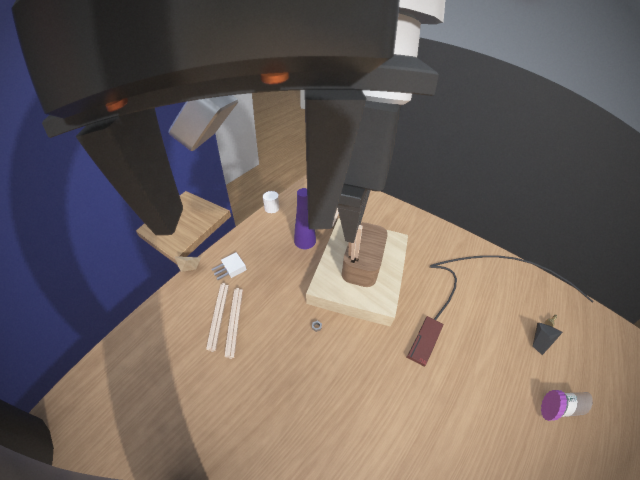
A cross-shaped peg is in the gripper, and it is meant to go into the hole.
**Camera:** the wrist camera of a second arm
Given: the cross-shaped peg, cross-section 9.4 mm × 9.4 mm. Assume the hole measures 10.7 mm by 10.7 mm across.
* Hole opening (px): (353, 258)
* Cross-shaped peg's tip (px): (353, 255)
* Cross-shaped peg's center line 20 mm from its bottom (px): (354, 249)
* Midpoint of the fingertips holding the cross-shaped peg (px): (352, 233)
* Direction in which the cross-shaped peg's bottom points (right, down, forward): [0.09, 0.34, 0.93]
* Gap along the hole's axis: 5.5 mm
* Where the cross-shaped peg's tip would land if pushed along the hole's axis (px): (352, 259)
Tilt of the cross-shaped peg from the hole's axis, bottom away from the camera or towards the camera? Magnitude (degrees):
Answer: 26° away
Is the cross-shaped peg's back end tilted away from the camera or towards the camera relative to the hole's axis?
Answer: Towards
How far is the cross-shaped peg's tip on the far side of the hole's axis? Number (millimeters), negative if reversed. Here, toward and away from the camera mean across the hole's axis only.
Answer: -0.4
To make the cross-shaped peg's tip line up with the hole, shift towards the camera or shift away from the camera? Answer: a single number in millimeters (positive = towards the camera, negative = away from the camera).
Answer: -0.4
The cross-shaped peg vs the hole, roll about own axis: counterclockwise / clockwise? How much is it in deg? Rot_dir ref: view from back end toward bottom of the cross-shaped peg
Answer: Unclear from this view: probably between 20° clockwise and 13° counterclockwise. A closer look or another angle would help.
